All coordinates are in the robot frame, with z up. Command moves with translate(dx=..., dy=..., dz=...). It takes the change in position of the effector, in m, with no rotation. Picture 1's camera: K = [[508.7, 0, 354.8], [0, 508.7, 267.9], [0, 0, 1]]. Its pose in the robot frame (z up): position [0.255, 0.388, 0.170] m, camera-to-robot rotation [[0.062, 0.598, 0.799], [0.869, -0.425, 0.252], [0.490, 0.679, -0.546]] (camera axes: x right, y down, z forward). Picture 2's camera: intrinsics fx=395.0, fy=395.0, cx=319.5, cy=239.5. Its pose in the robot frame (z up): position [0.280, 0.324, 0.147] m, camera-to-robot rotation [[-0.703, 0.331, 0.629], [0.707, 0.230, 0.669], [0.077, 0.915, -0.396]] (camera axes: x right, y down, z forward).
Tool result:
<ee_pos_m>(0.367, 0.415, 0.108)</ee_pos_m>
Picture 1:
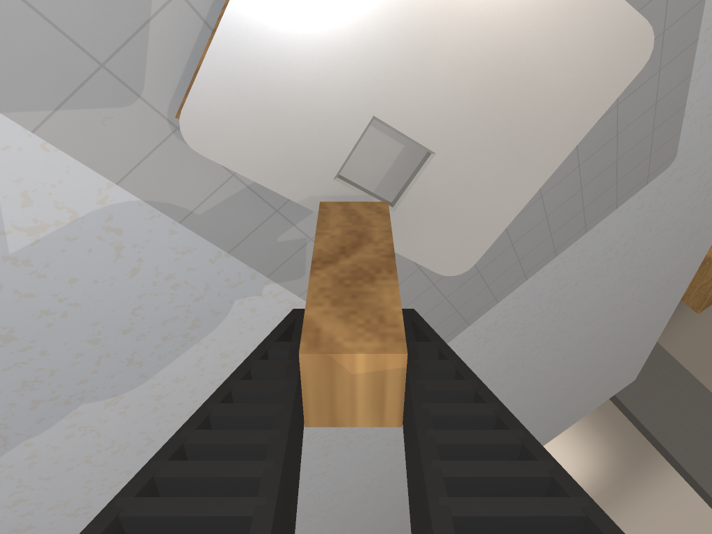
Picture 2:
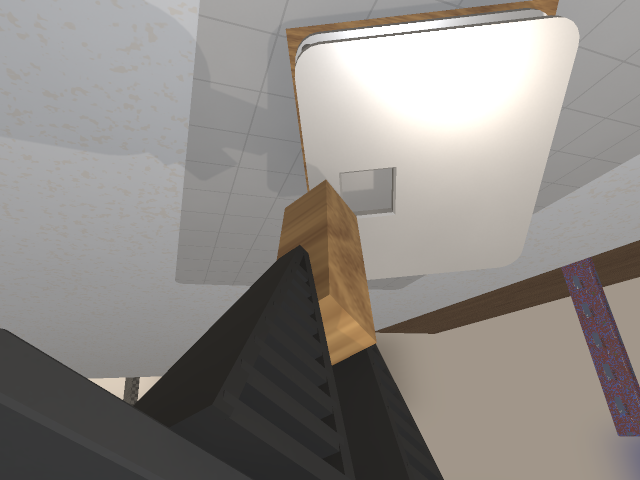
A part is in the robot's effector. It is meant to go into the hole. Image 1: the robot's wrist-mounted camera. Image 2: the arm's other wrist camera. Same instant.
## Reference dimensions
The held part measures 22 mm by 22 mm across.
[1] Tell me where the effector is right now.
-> (0.367, 0.415, 0.108)
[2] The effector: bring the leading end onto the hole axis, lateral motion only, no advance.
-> translate(dx=-0.017, dy=0.014, dz=0.000)
